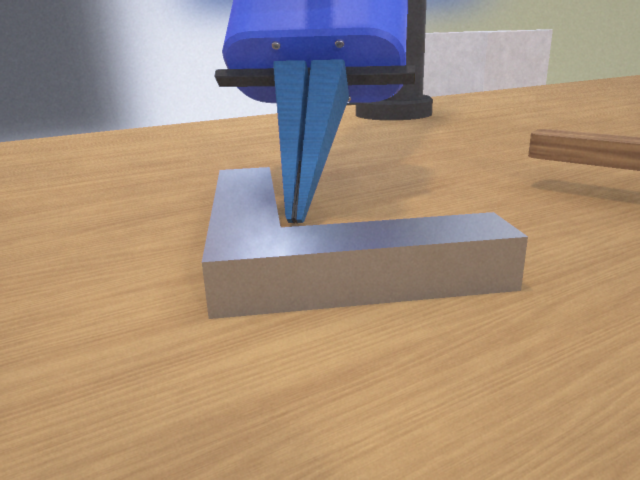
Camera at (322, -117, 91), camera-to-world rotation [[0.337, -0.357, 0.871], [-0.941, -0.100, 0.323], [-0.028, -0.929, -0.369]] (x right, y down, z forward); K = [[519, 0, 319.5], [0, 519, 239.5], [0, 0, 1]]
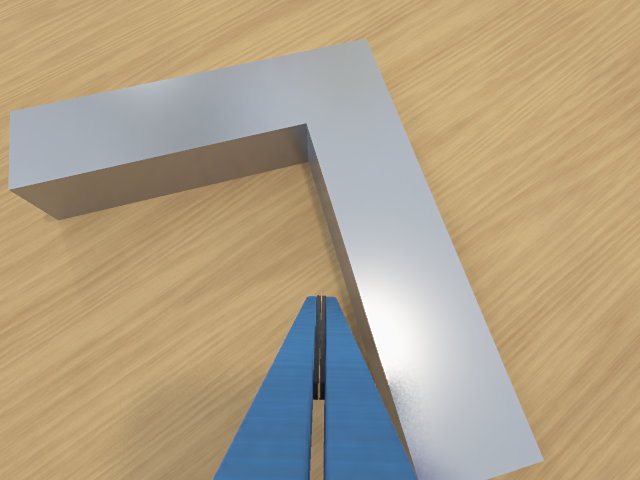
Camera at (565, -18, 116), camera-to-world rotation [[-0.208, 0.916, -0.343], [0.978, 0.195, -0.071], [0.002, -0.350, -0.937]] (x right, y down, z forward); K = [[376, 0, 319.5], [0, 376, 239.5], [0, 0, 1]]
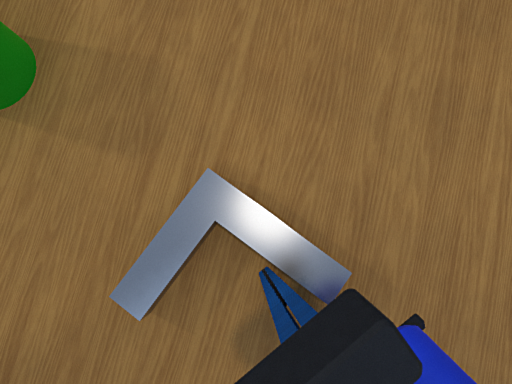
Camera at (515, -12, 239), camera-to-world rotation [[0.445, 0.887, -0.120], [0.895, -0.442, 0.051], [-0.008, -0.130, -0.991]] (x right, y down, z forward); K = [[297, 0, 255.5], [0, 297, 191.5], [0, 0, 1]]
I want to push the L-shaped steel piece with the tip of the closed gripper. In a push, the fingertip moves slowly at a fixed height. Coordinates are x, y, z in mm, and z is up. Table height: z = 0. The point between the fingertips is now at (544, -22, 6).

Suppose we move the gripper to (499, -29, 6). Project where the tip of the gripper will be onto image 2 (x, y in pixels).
(327, 169)

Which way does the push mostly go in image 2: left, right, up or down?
up

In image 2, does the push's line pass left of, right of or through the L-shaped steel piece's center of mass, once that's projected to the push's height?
Right of it

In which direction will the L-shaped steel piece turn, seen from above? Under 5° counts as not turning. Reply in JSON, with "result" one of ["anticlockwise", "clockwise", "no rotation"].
{"result": "anticlockwise"}

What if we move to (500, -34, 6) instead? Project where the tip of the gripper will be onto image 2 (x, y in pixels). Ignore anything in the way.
(314, 168)
